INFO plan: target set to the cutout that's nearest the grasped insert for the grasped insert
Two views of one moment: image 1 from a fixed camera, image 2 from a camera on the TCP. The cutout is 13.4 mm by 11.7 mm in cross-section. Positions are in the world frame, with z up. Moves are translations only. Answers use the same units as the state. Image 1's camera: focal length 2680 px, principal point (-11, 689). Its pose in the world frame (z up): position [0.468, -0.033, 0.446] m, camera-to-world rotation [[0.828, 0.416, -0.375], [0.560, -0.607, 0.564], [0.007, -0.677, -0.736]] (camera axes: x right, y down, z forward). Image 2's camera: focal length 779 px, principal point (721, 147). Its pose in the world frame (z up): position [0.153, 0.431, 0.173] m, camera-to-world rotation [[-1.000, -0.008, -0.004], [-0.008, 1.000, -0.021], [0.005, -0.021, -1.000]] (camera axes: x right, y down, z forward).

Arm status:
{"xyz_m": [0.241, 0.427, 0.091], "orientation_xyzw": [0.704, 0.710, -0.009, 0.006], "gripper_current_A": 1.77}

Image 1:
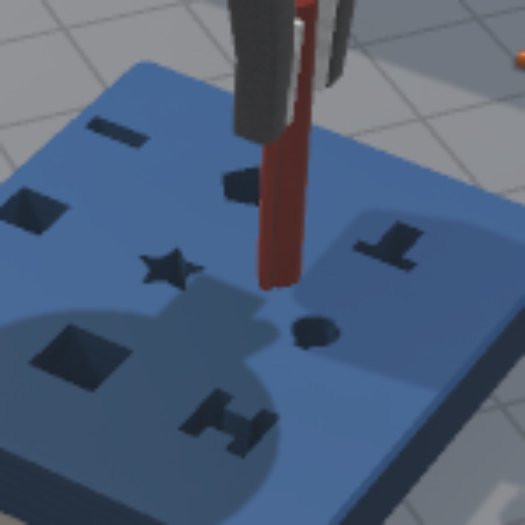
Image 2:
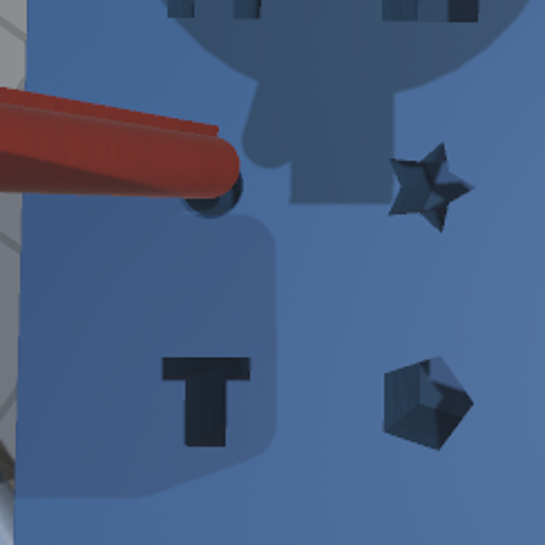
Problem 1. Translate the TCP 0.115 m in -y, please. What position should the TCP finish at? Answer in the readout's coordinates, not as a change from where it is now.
[0.241, 0.312, 0.091]
